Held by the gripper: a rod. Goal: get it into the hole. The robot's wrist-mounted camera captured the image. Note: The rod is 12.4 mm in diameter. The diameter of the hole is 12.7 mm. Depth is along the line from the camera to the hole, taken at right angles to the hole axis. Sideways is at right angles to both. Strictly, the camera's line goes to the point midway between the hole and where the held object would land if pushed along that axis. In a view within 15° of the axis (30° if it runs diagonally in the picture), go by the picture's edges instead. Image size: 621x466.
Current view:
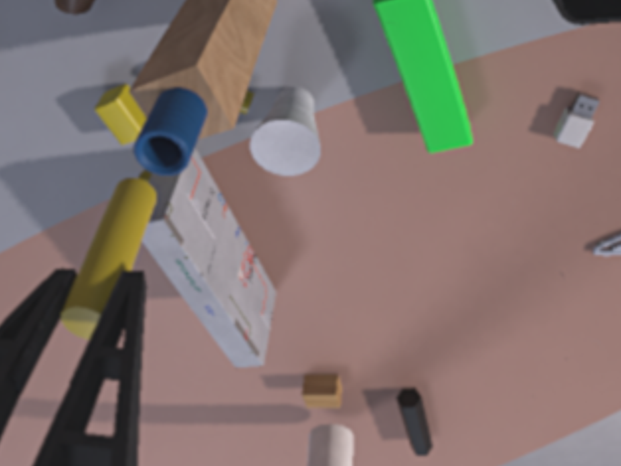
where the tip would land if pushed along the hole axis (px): (155,150)
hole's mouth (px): (161,154)
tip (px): (135,194)
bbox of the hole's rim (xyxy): [141, 138, 180, 170]
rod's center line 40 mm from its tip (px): (93,301)
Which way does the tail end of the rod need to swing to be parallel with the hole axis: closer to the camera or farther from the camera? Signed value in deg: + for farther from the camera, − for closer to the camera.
3.2
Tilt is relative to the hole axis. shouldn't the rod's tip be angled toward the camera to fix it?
yes
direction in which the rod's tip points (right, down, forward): [0.08, -0.78, 0.62]
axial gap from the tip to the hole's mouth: 20.5 mm
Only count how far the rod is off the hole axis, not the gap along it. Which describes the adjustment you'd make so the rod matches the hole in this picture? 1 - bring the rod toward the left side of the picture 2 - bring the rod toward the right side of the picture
2
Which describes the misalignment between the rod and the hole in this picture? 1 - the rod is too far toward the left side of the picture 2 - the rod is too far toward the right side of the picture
1
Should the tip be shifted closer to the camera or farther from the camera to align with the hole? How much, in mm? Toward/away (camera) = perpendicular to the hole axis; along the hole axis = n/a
farther, 0.8 mm
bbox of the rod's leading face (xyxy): [115, 177, 156, 210]
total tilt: 3.3°
